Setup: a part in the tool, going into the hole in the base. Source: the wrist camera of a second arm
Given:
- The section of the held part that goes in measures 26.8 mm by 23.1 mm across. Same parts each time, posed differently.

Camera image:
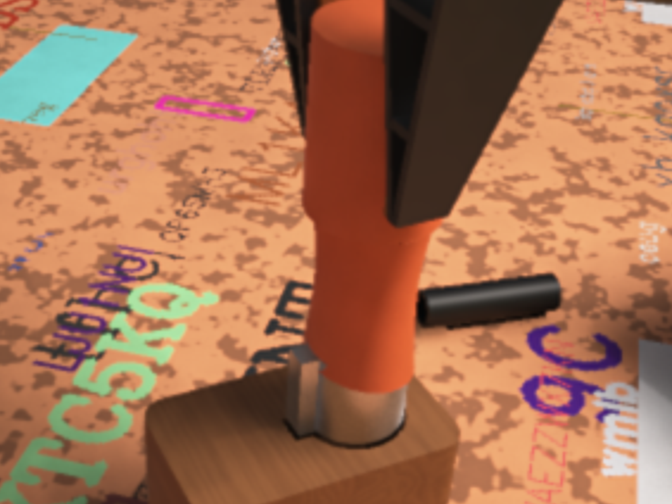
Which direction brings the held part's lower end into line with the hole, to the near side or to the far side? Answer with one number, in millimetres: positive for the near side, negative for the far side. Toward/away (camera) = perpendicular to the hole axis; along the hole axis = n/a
0.0
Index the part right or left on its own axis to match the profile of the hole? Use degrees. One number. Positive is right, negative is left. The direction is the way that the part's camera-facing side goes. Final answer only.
0

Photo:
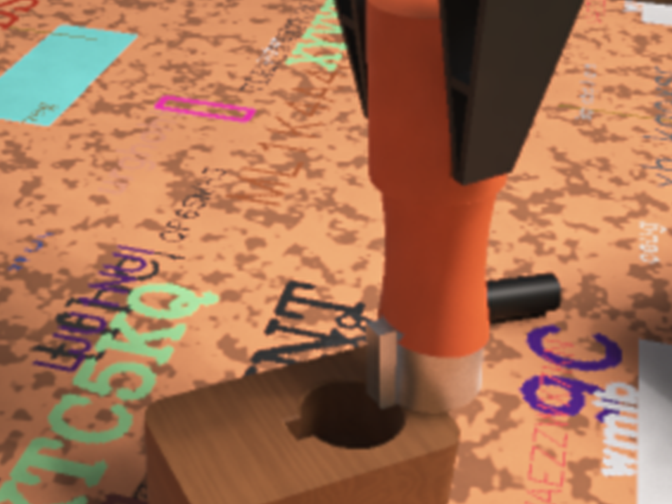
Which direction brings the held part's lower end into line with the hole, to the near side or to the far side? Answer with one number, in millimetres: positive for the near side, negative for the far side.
+11.7
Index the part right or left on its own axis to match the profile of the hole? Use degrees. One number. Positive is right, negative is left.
0

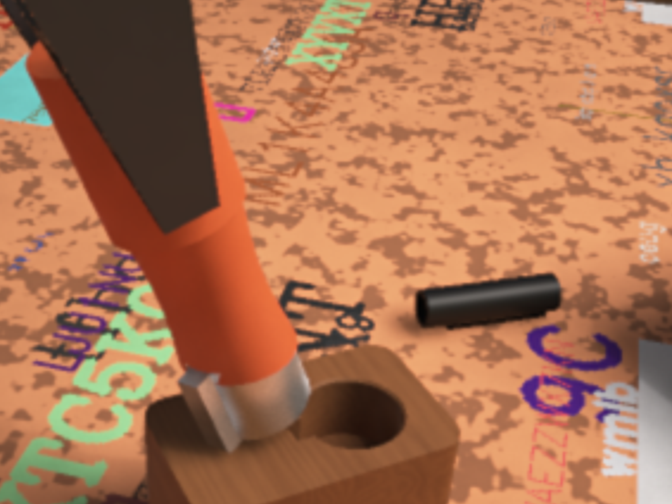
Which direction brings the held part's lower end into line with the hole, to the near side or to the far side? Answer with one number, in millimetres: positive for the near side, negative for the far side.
-4.5
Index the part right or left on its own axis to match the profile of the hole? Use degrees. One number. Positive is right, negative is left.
-27

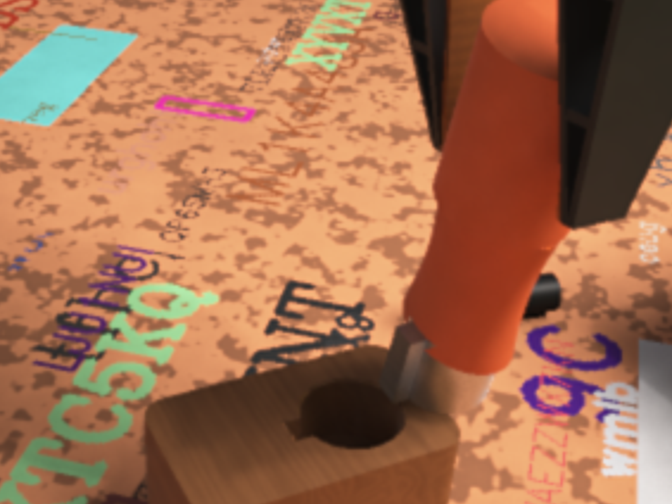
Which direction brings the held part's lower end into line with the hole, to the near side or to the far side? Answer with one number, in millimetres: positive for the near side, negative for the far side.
+13.0
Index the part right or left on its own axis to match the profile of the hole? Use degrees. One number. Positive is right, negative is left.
-4

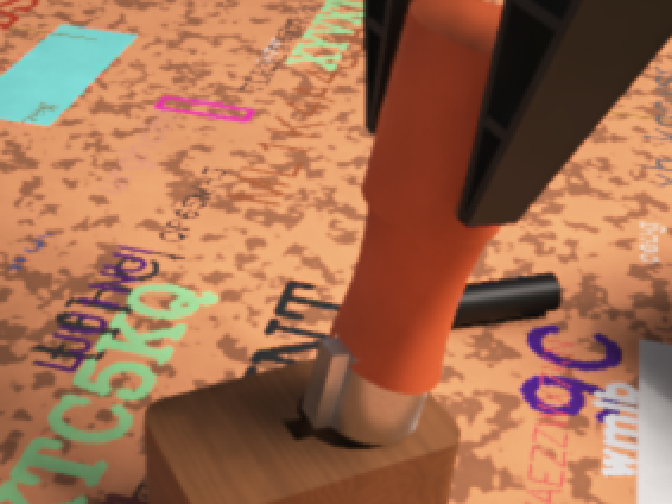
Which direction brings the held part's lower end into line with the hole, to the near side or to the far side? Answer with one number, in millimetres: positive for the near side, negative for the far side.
-1.4
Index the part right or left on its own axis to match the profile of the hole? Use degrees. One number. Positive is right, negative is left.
0

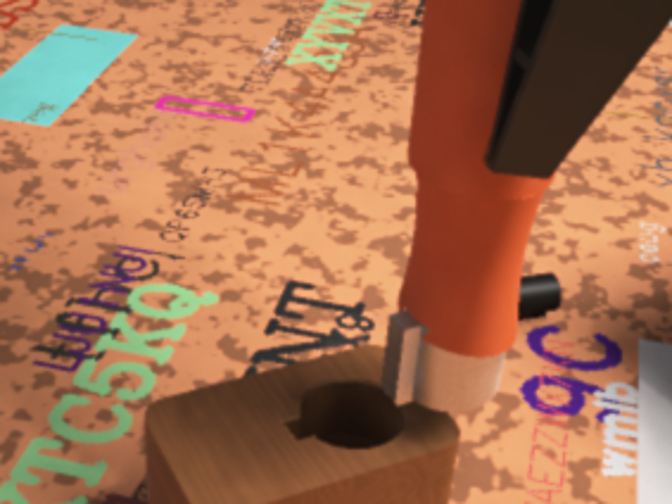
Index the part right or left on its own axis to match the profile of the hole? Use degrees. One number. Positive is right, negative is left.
-3
